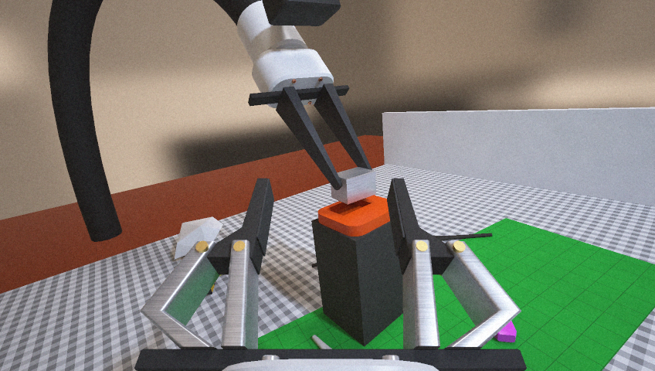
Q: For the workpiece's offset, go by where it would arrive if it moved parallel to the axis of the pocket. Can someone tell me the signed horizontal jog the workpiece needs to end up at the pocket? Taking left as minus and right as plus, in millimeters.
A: -6 mm
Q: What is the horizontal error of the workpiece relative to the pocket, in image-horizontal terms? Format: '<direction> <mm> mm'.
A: right 6 mm
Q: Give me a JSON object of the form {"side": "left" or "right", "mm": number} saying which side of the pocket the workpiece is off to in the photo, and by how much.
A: {"side": "right", "mm": 6}
